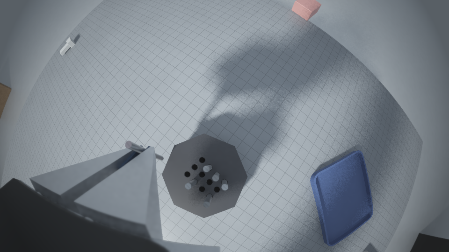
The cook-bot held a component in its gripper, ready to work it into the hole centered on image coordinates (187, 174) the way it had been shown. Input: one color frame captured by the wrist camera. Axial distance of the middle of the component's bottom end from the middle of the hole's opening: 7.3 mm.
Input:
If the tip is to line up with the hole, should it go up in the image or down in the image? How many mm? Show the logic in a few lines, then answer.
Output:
Tip at (161, 158), hole at (187, 174)
Gap along the axis ≈ 7.3 mm
Pushed straight in, it lands at (163, 158)
Its miss has a component of 17.7 px up in the image
Scale that way ≈ 1.02 px/mm
Offset = 17.7 / 1.02 = 17.4 mm
Answer: 17.4 mm down
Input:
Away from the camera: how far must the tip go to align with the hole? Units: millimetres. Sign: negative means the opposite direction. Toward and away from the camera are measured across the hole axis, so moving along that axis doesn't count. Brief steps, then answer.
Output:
Tip at (161, 158), hole at (187, 174)
Gap along the axis ≈ 7.3 mm
Pushed straight in, it lands at (163, 158)
Its miss has a component of 21.9 px away from the camera
Scale that way ≈ 0.97 px/mm
Offset = 21.9 / 0.97 = 22.6 mm
Answer: -22.6
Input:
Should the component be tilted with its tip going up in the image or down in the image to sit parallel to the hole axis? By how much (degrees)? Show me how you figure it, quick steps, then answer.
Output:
Tip at (161, 158)
50 mm back along its center line: (136, 148)
If it were straight, that would be at (136, 156)
The difference has a component of 7.8 px up in the image
At about 1.47 px/mm, that's 7.8 / 1.47 = 5.3 mm
Its back end leans asin(5.3 / 50) = 6° that way, so its tip points down in the image
Answer: 6° up
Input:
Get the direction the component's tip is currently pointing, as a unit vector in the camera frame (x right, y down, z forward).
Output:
[-0.01, 0.31, 0.95]
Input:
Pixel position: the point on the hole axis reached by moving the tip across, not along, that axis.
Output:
(185, 174)
